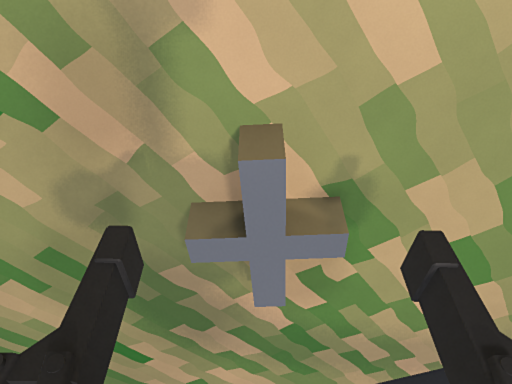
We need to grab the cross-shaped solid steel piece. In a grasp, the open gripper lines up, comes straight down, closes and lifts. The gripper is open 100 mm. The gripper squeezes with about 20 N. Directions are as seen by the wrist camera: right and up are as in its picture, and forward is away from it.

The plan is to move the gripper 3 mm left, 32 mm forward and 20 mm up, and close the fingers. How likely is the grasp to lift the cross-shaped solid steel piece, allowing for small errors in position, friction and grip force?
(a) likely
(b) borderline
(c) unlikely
c
